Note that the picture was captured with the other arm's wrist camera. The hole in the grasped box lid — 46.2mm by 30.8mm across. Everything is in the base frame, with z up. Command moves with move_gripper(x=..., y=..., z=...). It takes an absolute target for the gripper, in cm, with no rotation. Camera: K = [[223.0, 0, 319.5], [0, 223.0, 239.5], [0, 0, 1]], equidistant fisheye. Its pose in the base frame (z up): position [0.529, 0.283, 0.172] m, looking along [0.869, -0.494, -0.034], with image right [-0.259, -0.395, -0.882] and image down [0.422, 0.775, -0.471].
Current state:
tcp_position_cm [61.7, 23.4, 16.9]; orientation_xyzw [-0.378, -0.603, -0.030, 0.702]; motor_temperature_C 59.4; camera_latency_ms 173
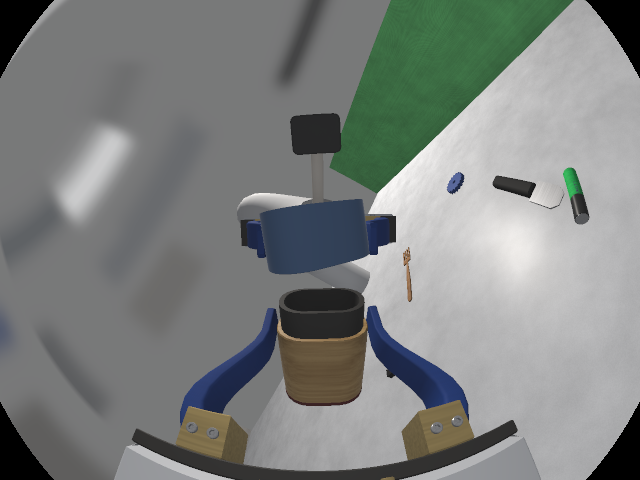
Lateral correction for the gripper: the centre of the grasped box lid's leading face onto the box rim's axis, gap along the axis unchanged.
move_gripper(x=62.1, y=23.0, z=16.9)

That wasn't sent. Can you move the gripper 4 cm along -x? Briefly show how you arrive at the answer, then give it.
Now at [61.7, 23.4, 16.9]
Move by [-4.0, 0.0, 0.0]
x: 61.7 - 4.0 = 57.7
y: 23.4 + 0.0 = 23.4
z: 16.9 + 0.0 = 16.9
Answer: move_gripper(x=57.7, y=23.4, z=16.9)
